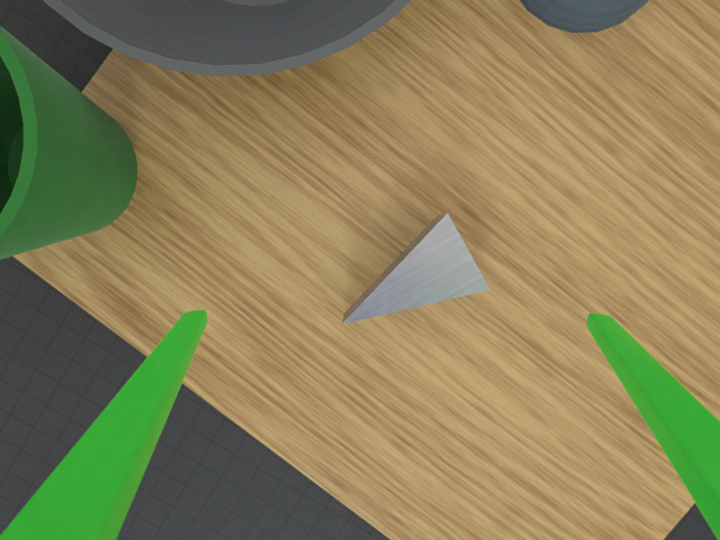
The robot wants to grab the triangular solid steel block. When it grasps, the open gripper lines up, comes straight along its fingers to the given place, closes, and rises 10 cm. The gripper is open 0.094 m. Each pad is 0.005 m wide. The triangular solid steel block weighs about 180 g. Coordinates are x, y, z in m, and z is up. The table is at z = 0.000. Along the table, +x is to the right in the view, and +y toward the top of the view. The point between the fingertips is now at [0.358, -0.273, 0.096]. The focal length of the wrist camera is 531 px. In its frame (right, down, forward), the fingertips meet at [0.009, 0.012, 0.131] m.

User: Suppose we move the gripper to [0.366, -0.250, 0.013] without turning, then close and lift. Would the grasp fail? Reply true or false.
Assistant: true
